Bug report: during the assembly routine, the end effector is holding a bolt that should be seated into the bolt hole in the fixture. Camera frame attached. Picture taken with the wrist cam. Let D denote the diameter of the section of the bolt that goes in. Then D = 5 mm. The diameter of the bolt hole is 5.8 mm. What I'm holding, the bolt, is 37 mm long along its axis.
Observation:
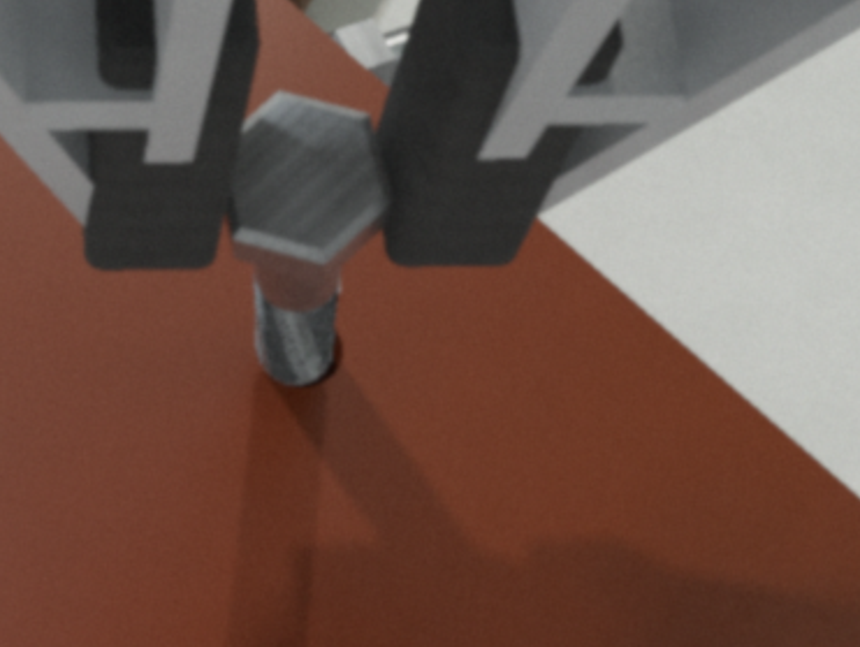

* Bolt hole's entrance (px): [300, 348]
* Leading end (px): [294, 349]
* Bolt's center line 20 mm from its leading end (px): [297, 268]
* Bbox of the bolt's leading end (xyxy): [258, 314, 331, 385]
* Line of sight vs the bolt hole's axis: 27.8°
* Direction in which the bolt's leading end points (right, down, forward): [0.13, 0.25, 0.96]
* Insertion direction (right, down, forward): [0.01, 0.47, 0.89]
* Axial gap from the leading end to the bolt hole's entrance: 1.7 mm
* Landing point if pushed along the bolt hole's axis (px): [291, 361]
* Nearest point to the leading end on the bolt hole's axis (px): [303, 337]
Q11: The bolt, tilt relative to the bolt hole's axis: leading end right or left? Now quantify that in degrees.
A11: 2.9° right
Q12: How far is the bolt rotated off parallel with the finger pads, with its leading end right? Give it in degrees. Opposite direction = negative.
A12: 8.1
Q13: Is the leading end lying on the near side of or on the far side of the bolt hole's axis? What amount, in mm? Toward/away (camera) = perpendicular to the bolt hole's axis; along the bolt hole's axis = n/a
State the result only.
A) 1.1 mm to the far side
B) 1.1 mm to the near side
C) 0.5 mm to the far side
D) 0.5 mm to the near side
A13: B
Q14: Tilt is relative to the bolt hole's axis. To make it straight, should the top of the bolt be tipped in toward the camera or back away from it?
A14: It should be tipped 14.8 degrees back away from the camera.
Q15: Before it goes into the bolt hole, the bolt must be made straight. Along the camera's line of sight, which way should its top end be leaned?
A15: Away from the camera
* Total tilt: 15.1°
